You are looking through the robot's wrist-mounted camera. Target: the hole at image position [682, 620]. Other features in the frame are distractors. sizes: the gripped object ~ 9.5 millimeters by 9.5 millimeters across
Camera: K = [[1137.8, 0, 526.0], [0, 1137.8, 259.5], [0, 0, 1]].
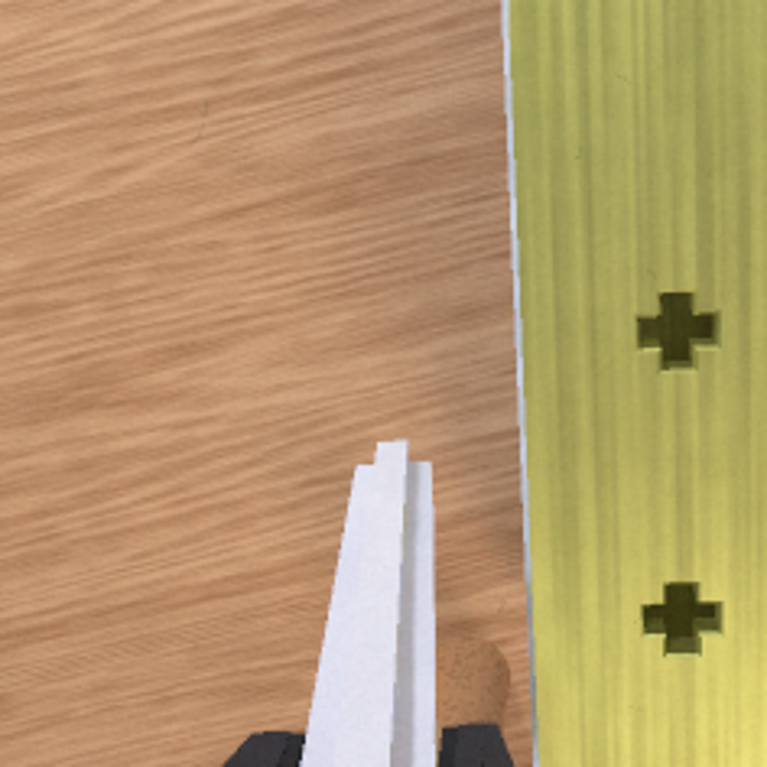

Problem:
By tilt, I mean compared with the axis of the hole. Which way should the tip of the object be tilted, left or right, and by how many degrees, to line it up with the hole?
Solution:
Right, 4.8 degrees
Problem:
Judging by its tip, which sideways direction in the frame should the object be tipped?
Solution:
Right
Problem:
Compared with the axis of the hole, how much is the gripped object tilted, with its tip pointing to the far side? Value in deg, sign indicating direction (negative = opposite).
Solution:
1.6
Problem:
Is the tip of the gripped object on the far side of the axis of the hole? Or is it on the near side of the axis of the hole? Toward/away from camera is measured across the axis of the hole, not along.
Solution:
Near side
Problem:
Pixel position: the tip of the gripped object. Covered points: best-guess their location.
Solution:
[394, 477]
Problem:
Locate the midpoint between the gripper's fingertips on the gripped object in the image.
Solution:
[376, 752]
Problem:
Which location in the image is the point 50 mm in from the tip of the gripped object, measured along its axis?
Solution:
[377, 681]
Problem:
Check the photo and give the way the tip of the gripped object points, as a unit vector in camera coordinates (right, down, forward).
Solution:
[-0.09, -0.15, 0.98]
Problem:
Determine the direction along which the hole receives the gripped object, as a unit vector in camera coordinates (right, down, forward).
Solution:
[0.00, -0.18, 0.98]
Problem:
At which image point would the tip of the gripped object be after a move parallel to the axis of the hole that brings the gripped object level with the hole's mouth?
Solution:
[395, 475]
